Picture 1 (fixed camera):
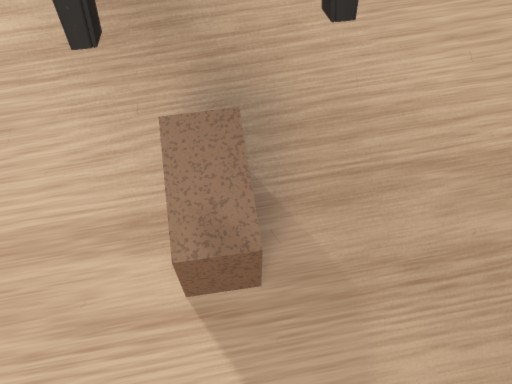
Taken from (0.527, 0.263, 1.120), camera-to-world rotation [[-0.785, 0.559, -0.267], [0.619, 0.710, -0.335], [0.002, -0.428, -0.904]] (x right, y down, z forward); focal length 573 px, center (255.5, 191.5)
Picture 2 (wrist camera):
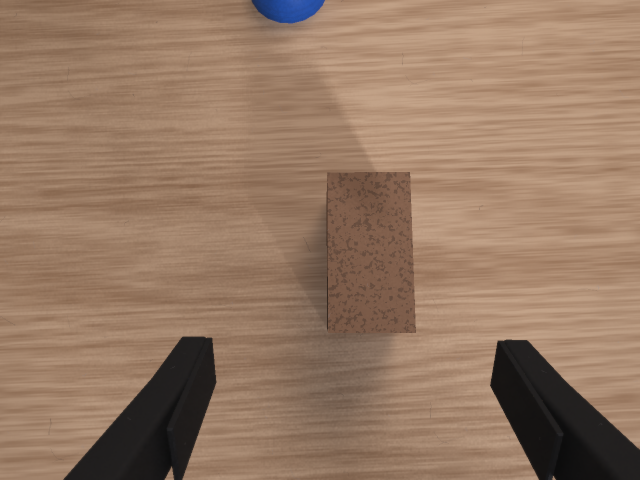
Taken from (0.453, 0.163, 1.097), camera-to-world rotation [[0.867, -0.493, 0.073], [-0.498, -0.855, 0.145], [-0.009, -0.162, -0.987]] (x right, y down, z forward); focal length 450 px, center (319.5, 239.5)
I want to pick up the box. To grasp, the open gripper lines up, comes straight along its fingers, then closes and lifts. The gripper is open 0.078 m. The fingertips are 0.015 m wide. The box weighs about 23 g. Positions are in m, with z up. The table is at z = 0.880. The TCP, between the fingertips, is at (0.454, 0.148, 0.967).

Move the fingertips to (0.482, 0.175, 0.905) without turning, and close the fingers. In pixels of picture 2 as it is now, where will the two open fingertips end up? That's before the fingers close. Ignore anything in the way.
(276, 254) and (458, 255)

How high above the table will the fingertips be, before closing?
0.025 m

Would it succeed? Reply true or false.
true

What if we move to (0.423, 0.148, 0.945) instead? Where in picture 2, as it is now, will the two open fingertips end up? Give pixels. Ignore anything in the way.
(144, 403) and (386, 405)

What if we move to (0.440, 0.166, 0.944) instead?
(170, 325) and (403, 327)

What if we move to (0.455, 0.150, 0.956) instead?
(224, 348) and (481, 351)

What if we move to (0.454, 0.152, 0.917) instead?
(240, 337) and (439, 339)

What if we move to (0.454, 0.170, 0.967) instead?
(179, 292) and (450, 294)

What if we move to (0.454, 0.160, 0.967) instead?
(193, 319) and (468, 322)

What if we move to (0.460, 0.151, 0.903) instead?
(260, 330) and (445, 332)
